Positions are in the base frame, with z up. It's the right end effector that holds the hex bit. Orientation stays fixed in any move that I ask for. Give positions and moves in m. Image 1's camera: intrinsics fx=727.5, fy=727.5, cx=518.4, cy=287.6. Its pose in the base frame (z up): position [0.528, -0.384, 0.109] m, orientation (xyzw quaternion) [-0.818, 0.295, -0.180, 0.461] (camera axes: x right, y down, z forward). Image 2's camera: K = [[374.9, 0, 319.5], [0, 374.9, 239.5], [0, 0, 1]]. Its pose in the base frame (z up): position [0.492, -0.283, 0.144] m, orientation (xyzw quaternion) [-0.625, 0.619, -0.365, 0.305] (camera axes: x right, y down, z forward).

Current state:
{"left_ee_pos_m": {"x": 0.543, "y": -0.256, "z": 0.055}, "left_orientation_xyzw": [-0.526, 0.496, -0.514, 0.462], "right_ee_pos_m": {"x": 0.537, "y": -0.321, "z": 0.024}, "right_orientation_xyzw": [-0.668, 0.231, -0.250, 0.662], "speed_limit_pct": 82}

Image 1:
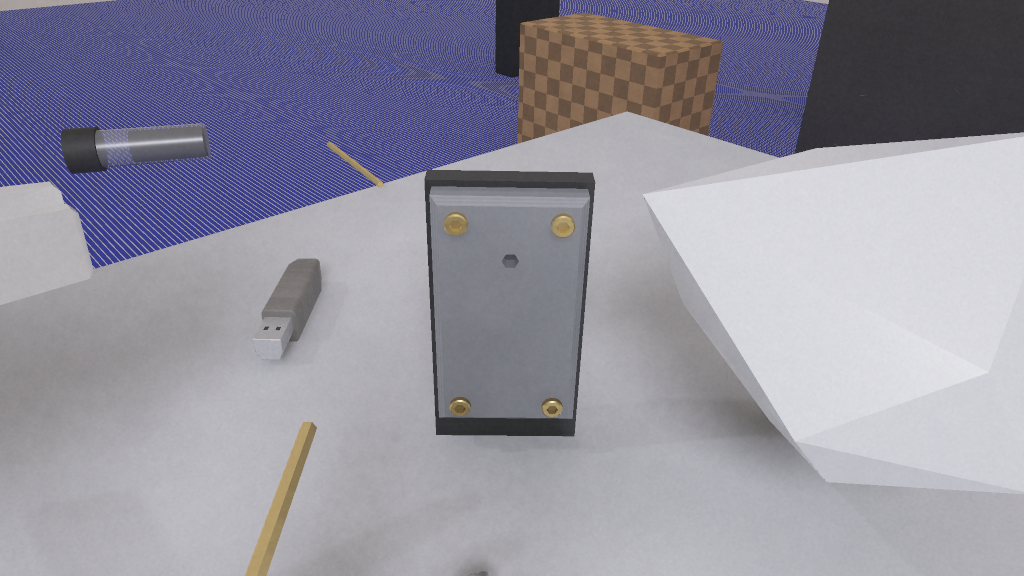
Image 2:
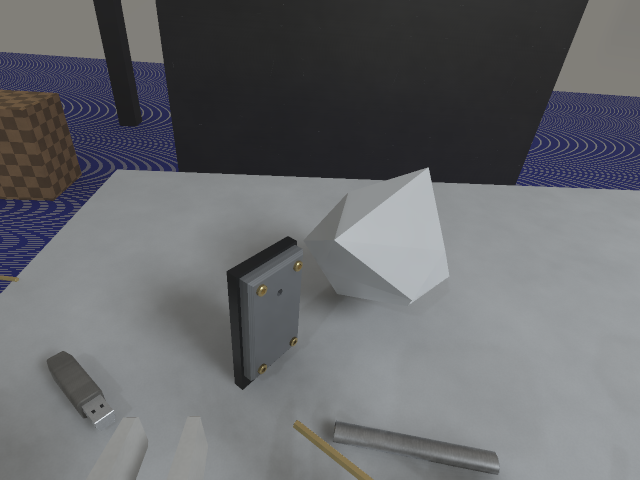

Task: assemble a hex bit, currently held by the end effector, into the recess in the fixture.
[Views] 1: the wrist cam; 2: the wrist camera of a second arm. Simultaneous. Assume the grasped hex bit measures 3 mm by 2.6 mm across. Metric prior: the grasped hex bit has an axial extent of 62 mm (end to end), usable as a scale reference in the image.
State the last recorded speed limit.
82%

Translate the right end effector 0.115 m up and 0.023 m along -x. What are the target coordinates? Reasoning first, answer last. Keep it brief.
Now at {"x": 0.537, "y": -0.321, "z": 0.024}
Move by {"x": -0.023, "y": 0.000, "z": 0.115}
x: 0.537 - 0.023 = 0.514
y: -0.321 + 0.000 = -0.321
z: 0.024 + 0.115 = 0.139
Answer: {"x": 0.514, "y": -0.321, "z": 0.139}

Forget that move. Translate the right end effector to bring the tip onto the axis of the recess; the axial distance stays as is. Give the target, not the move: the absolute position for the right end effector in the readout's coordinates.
{"x": 0.564, "y": -0.344, "z": 0.036}
